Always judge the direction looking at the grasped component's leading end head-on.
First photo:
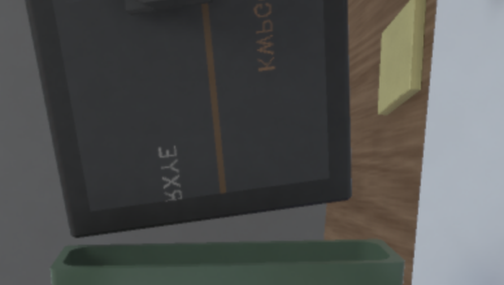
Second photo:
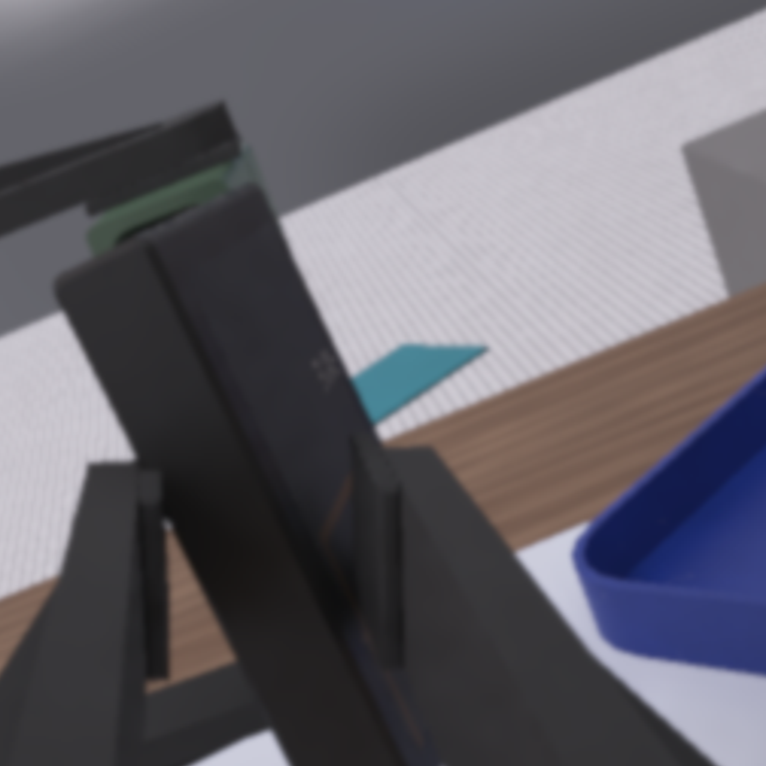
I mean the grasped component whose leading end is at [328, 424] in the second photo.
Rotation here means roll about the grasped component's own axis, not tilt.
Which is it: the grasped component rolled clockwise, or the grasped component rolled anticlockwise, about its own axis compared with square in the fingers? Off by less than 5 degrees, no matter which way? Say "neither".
clockwise
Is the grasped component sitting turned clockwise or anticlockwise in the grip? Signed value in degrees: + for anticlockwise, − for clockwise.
-24
